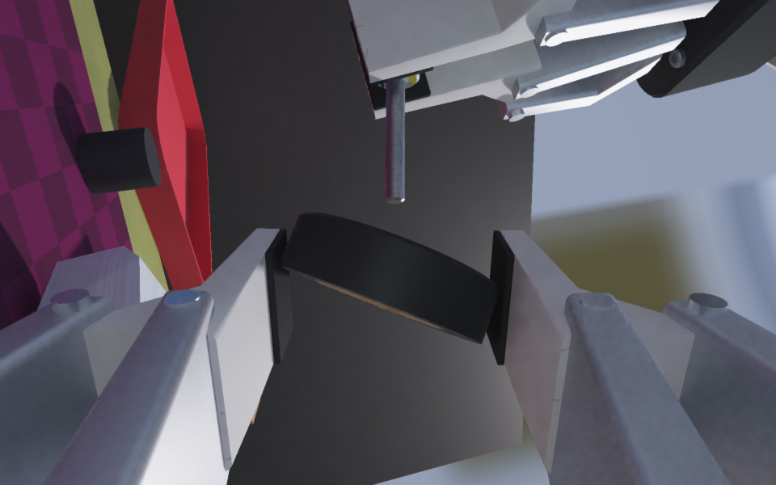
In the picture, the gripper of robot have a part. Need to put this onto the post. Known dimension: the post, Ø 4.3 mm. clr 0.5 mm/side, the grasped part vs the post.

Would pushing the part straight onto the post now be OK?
No. Tilt the part's rear end 21 degrees to the right, pivoting on its leading end. Shift the part 0.9 mm to the left and 2.1 mm away from the viewer. Then slide it straight on.
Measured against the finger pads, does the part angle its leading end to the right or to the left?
Right
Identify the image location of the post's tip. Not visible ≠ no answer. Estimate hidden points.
(394, 202)
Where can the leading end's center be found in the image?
(398, 253)
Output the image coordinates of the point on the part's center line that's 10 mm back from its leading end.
(381, 298)
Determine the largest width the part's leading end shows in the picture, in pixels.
214
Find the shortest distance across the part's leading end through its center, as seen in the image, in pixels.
29
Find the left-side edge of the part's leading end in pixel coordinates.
(301, 217)
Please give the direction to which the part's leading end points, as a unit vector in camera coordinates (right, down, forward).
[0.36, -0.92, 0.15]
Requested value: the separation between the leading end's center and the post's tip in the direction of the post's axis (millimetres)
11.6
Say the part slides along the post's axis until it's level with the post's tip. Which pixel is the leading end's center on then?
(399, 199)
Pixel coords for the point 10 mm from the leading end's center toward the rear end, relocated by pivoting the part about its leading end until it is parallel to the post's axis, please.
(398, 301)
